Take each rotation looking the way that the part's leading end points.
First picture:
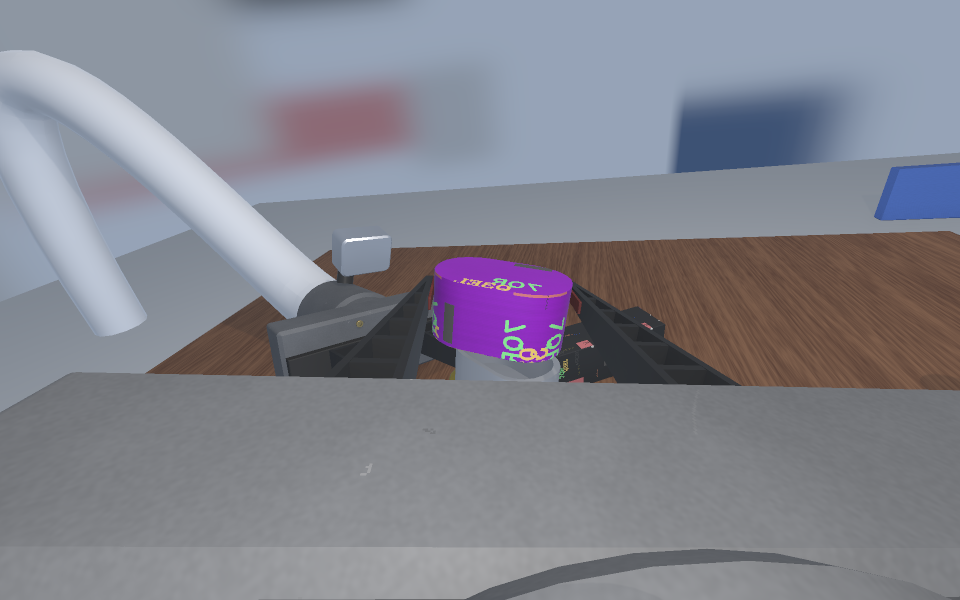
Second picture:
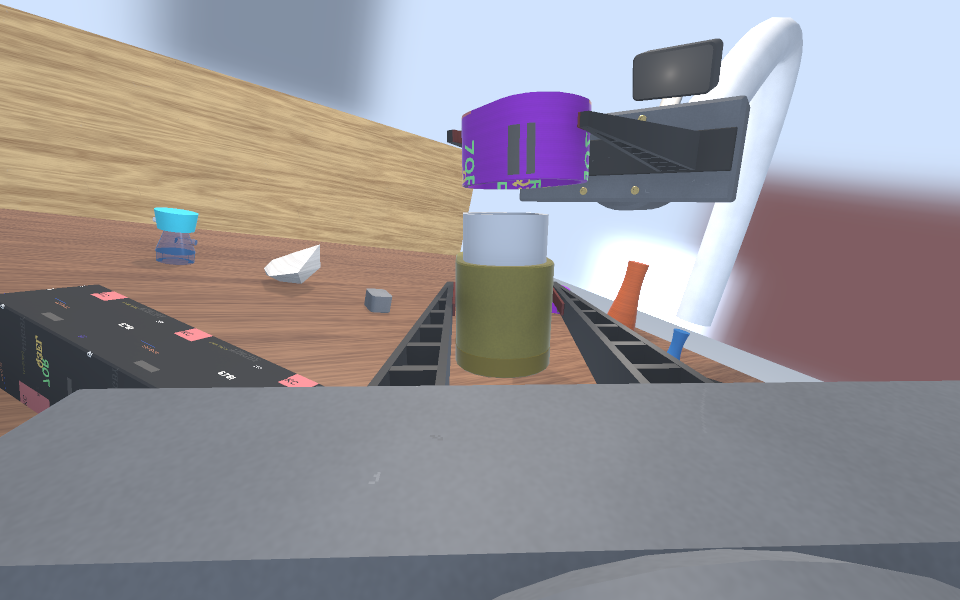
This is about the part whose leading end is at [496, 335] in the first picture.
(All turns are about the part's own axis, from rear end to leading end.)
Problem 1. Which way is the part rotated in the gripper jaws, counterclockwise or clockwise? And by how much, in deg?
clockwise, 18°
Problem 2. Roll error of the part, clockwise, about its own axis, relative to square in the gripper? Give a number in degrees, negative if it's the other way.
18
